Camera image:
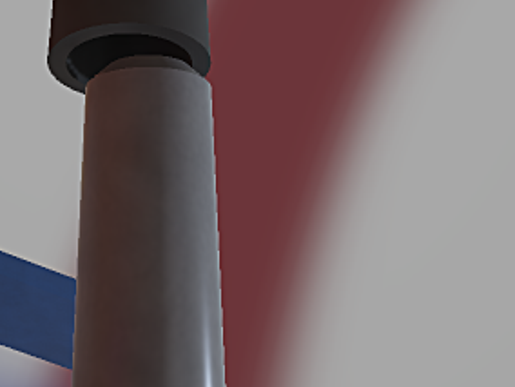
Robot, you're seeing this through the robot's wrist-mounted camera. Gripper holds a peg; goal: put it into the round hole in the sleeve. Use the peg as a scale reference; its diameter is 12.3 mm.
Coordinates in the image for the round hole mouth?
[129, 65]
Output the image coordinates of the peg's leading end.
[148, 70]
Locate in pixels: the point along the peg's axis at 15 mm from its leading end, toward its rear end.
[148, 231]
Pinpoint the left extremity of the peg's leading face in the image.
[106, 70]
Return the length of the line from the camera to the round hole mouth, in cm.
7.0 cm
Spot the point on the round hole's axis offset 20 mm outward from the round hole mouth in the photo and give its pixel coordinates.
[125, 282]
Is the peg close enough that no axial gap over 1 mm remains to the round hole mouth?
yes
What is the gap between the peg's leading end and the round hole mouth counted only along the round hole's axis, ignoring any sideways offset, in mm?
0.7 mm
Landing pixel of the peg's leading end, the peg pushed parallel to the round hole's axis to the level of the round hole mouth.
[148, 64]
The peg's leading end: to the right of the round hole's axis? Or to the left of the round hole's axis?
right
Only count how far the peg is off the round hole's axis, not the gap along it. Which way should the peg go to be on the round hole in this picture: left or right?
left
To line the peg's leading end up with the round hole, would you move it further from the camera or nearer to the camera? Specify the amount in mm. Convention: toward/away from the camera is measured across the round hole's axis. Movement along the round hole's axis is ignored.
further, 0.2 mm
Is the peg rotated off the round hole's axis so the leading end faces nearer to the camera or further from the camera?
nearer
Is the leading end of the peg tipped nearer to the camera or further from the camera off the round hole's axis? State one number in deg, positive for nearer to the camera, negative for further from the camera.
7
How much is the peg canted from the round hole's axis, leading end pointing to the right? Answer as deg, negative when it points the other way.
0
